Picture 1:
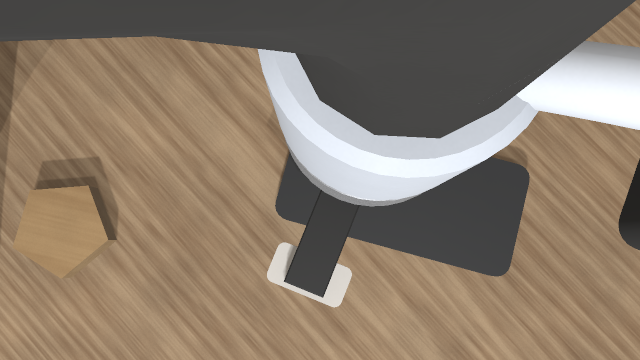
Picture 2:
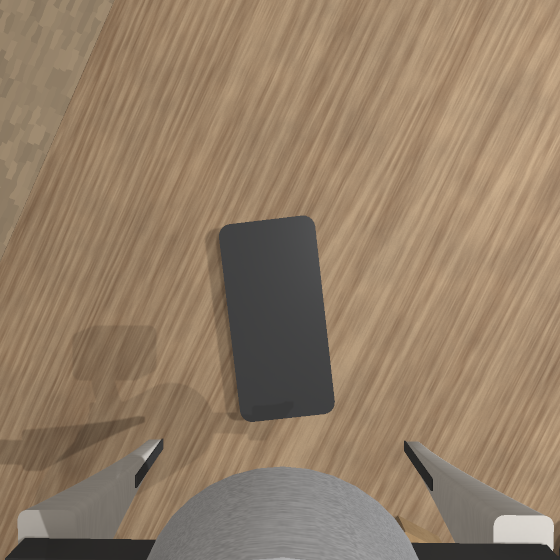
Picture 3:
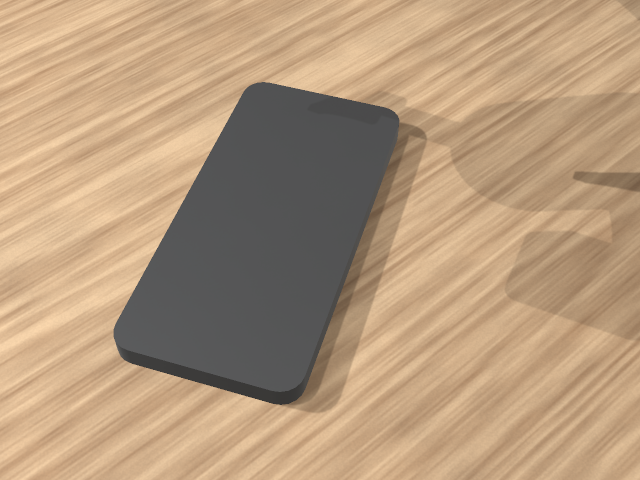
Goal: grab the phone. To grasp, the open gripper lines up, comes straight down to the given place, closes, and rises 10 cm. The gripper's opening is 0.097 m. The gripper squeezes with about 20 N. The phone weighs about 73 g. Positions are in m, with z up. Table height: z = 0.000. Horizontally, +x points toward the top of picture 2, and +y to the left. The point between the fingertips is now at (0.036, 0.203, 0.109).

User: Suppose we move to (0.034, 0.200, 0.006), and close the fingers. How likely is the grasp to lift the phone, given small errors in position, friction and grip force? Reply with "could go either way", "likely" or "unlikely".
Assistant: could go either way
